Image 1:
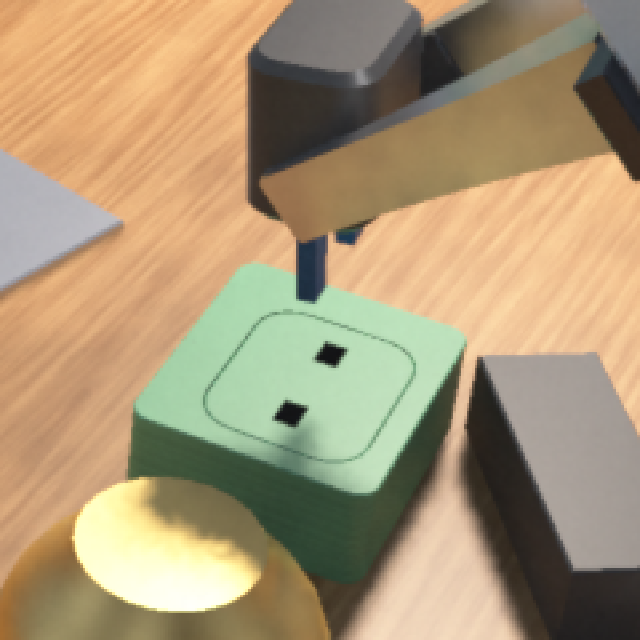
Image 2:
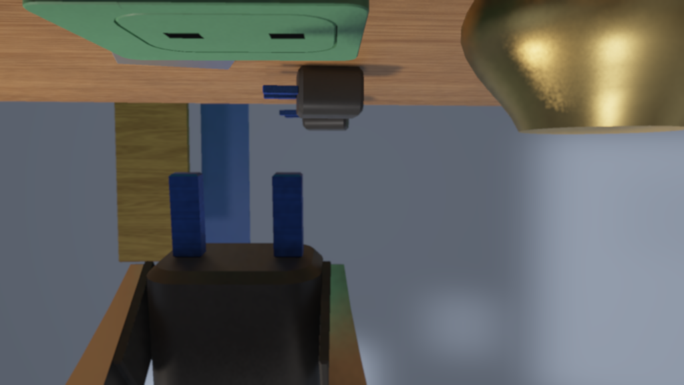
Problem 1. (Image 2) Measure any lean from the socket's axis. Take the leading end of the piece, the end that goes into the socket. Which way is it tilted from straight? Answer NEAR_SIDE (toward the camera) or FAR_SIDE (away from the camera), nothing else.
NEAR_SIDE
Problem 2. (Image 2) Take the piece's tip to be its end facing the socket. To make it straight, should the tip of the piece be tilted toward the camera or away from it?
The tip should be tilted 6° away from the camera.
